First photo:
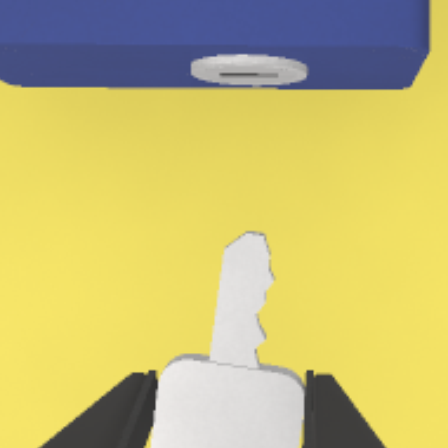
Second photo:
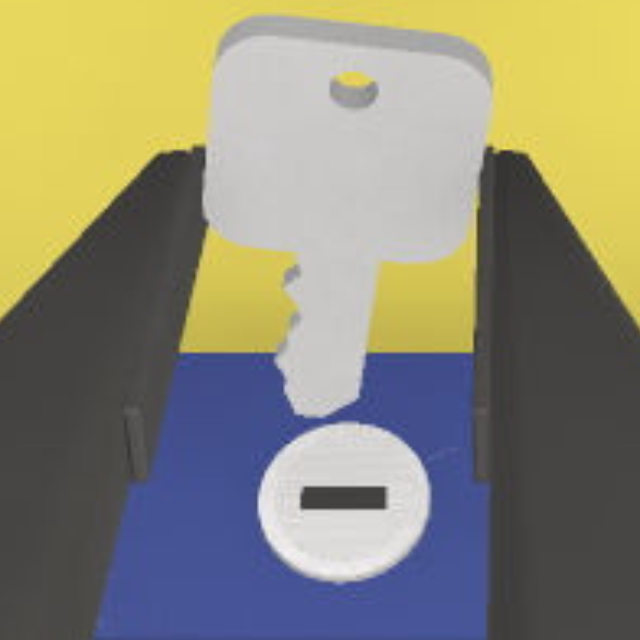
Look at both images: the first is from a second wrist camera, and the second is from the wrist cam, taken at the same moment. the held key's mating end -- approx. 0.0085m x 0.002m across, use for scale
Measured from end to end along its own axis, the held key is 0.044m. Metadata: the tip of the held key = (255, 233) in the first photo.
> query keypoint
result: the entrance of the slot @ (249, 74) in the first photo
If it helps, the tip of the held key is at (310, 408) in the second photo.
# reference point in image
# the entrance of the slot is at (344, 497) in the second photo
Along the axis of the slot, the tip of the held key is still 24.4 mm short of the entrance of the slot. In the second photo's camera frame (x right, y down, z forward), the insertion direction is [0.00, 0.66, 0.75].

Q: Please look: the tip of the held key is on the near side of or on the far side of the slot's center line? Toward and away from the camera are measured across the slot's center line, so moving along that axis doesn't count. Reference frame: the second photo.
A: Near side
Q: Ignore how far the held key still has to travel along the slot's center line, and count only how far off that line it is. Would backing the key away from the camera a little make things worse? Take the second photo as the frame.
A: No
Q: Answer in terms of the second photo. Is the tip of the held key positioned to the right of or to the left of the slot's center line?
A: Left
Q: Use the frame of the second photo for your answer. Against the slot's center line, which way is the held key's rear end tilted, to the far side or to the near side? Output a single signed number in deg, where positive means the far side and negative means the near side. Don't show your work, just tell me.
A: 10.5
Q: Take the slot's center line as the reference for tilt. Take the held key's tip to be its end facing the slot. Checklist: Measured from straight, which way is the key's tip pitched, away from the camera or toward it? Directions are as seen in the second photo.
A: The tip is pitched 10.5° toward the camera.
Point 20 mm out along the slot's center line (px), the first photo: (249, 204)
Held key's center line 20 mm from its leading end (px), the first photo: (237, 358)
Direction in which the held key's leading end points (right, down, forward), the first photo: [0.16, -0.96, -0.22]
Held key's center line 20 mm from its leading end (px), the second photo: (331, 251)
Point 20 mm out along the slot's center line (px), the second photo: (330, 396)
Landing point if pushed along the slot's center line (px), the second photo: (328, 532)
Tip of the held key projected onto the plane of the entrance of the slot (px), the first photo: (256, 69)
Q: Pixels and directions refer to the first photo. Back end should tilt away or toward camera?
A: toward
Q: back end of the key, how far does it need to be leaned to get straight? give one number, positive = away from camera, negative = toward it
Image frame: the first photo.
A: -13.0°
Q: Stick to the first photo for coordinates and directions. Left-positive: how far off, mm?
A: -1 mm
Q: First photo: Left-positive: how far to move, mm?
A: 1 mm
